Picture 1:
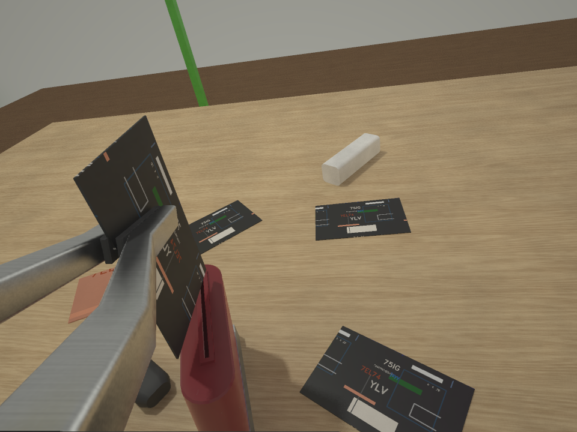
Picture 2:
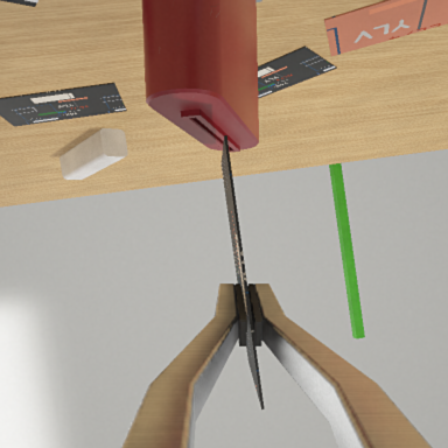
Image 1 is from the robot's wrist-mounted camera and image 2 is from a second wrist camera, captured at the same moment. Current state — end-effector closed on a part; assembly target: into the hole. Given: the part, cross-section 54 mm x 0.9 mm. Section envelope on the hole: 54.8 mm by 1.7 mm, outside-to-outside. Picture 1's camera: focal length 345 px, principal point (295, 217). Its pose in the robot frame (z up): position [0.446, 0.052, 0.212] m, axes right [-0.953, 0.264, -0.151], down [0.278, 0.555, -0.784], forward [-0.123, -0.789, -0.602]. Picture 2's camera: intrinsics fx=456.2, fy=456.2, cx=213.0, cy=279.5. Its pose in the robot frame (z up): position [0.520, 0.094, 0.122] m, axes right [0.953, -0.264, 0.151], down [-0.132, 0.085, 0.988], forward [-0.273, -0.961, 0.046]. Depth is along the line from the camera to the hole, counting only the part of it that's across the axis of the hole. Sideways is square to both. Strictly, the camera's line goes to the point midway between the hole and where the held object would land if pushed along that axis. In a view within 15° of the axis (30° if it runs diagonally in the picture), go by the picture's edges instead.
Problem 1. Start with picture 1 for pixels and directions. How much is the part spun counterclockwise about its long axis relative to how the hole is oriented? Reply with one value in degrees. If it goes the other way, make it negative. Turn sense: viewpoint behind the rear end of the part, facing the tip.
-15
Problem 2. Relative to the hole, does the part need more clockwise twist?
No.
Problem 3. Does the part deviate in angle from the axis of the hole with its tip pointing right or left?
Right
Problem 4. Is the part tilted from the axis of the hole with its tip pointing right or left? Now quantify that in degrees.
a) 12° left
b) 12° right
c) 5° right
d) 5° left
c
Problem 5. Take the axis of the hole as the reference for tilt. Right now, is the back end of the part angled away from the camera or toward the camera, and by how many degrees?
Away from the camera, 4 degrees
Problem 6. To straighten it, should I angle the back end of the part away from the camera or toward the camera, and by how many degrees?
Toward the camera, 4 degrees
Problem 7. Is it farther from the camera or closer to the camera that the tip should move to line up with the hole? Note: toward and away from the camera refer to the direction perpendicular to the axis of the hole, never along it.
Farther
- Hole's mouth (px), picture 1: (203, 309)
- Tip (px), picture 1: (193, 308)
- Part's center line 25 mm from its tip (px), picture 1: (176, 270)
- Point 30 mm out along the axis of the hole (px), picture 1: (191, 265)
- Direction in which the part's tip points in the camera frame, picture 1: [0.14, 0.82, 0.56]
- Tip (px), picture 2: (223, 151)
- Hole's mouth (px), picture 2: (215, 137)
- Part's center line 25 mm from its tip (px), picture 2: (233, 221)
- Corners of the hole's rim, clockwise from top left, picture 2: (190, 118), (195, 118), (233, 150), (229, 150)
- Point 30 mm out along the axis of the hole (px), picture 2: (217, 219)
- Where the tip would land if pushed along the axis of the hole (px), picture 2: (223, 134)
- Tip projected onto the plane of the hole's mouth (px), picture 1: (196, 316)
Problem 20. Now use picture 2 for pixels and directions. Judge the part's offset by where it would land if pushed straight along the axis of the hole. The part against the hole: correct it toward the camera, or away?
away
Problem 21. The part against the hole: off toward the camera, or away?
toward the camera
